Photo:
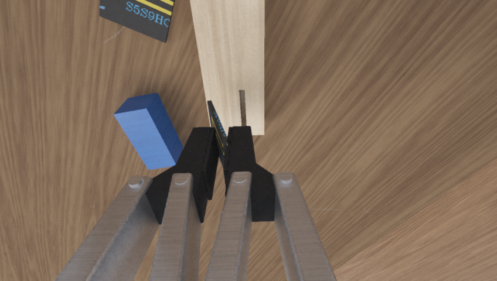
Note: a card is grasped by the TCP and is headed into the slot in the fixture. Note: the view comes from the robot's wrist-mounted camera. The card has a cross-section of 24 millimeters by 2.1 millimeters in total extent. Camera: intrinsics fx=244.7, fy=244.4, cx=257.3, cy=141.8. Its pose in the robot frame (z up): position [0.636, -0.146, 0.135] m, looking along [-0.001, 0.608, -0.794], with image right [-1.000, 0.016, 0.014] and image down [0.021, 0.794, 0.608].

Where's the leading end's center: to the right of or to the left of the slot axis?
left

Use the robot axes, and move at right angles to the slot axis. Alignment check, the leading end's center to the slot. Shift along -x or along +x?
-x

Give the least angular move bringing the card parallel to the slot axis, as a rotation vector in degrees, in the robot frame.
[0, 19, 0]

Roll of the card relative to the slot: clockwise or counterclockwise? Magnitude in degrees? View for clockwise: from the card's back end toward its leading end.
0°

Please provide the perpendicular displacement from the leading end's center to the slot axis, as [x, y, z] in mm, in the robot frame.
[-15.7, 0.8, 0.0]

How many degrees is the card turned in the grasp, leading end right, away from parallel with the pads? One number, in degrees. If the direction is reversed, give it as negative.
-18

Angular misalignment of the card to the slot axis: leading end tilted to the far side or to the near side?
far side

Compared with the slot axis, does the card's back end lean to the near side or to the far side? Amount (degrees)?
4° to the near side

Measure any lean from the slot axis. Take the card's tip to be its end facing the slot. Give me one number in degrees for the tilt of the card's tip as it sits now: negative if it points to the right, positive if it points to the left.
+18°

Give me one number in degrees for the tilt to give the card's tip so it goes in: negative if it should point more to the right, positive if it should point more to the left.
-18°
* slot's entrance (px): (243, 110)
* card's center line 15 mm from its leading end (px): (218, 136)
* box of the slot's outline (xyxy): [239, 89, 246, 128]
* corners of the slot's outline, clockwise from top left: (239, 89), (244, 89), (246, 128), (241, 128)
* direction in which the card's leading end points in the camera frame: [-0.33, -0.57, 0.75]
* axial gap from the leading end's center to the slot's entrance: 12.0 mm
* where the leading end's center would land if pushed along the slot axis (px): (215, 109)
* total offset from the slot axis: 15.7 mm
